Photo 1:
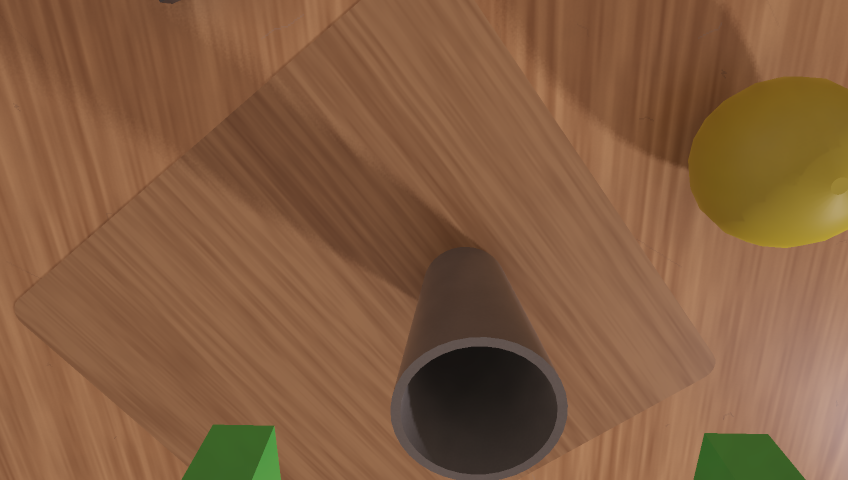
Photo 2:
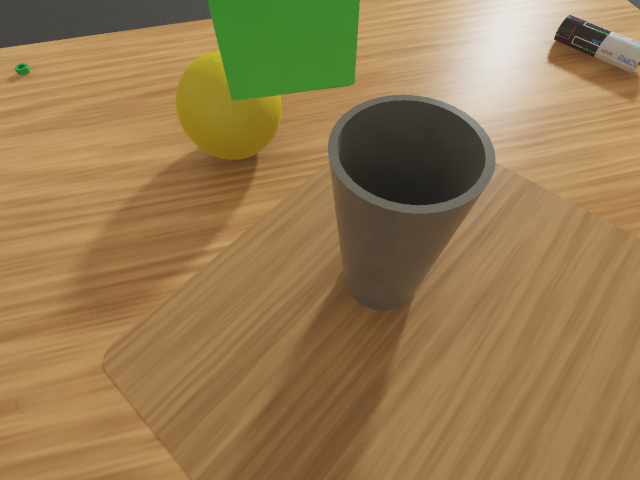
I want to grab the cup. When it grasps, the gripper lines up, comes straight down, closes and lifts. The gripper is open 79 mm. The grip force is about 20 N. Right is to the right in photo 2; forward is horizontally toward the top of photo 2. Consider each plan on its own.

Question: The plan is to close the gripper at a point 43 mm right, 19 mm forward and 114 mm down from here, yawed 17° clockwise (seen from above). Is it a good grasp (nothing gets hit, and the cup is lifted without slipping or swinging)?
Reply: Yes.

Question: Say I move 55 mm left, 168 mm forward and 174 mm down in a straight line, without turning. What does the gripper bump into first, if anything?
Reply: The ball

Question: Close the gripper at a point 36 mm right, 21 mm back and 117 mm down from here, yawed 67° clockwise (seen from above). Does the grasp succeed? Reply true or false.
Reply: false

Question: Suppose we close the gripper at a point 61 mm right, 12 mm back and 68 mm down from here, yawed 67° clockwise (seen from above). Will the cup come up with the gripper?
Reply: No

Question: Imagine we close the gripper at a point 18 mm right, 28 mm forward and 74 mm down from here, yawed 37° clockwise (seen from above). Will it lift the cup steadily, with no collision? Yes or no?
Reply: No

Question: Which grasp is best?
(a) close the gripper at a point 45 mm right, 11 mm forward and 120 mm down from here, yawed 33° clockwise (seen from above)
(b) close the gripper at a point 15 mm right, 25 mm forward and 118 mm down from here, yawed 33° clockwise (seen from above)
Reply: (a)

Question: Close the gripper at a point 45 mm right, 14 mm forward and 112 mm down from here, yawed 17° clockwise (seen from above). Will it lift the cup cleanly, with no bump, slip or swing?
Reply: Yes.

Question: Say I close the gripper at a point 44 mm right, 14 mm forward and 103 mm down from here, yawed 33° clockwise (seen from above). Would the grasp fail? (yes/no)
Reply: no

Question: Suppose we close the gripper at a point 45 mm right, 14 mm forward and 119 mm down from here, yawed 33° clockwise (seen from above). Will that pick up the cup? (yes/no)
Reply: yes

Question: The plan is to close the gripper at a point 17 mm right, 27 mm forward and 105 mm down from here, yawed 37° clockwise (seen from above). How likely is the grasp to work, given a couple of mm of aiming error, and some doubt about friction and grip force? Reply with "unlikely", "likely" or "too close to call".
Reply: unlikely

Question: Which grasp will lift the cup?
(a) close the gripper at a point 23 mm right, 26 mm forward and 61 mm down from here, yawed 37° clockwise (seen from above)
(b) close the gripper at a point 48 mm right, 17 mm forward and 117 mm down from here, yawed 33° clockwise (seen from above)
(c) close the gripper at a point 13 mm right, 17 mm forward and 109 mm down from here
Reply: (b)
